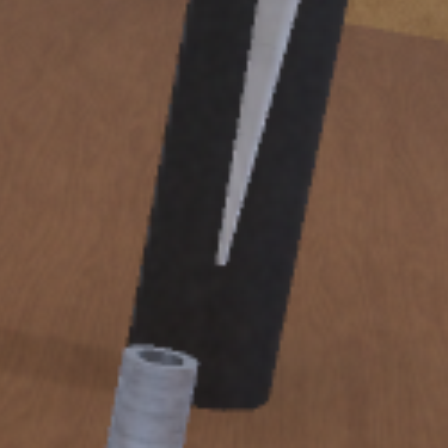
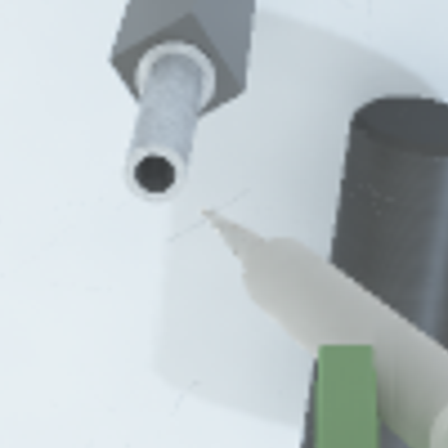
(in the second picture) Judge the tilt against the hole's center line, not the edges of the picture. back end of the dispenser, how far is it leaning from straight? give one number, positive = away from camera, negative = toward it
-15.6°
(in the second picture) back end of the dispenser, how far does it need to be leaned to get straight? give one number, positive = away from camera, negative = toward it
+15.6°
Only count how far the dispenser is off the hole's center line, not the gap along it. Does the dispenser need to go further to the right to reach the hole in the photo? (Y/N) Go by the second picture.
N
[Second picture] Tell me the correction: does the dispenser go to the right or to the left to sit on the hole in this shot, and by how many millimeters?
To the left, 8 millimeters
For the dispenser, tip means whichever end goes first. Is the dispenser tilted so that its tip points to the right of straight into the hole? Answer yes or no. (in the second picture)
no
